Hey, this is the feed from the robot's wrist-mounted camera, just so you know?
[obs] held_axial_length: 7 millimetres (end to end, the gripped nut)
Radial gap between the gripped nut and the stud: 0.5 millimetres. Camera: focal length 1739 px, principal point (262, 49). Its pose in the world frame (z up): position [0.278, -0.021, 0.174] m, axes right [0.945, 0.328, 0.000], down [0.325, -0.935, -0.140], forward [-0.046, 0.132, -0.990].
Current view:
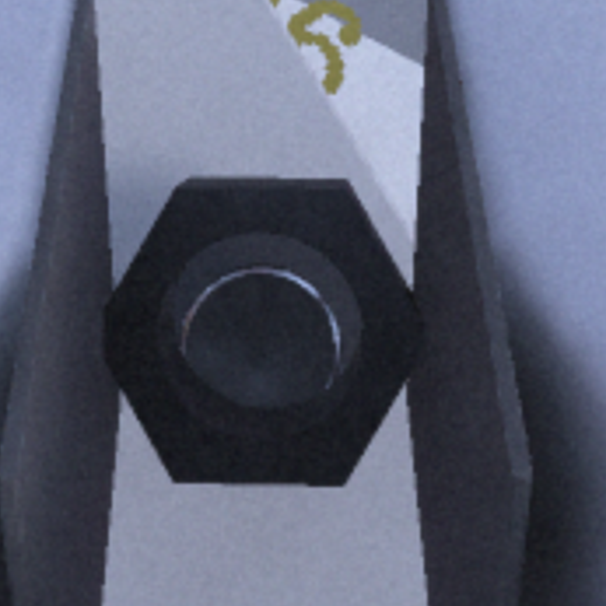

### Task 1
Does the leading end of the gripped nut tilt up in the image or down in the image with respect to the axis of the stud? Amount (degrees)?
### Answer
Up, 8 degrees
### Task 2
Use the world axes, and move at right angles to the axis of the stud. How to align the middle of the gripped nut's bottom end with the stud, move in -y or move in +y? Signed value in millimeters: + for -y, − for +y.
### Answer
1.7
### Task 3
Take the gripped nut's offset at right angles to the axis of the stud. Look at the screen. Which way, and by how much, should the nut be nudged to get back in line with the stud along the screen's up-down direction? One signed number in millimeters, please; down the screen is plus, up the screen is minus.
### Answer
+1.7 mm
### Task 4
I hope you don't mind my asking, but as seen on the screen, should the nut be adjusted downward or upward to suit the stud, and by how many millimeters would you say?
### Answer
Downward, 1.7 mm
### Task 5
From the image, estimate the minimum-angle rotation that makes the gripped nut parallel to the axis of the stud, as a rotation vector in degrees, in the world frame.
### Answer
[-8, 1, 0]
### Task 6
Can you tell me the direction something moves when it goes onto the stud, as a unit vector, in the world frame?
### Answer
[0.00, 0.00, -1.00]
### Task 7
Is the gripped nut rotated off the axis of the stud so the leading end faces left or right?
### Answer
Right
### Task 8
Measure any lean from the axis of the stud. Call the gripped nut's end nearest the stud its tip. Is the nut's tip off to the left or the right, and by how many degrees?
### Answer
The right, 3°
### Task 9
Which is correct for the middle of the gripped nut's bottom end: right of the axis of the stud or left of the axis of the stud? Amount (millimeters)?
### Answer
Right, 0.3 mm
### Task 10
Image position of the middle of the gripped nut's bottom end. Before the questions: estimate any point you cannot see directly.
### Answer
(267, 313)
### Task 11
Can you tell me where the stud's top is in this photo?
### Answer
(260, 348)
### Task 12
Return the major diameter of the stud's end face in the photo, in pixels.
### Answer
161 px
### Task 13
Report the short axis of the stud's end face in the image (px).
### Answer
158 px
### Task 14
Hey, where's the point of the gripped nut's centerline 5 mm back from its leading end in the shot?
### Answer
(261, 329)
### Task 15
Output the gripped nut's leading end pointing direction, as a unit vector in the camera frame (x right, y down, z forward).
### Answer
[0.06, 0.01, 1.00]
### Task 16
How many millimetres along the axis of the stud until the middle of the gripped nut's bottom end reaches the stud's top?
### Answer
Can't tell exactly from nearly end-on: probably 0 to 6 mm. A side view would help.
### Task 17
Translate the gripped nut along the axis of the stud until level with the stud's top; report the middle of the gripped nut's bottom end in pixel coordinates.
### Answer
(267, 312)
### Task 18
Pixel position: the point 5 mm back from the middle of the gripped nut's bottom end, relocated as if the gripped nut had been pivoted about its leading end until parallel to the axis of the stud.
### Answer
(268, 314)
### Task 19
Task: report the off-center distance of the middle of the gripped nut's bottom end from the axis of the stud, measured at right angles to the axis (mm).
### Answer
1.7 mm
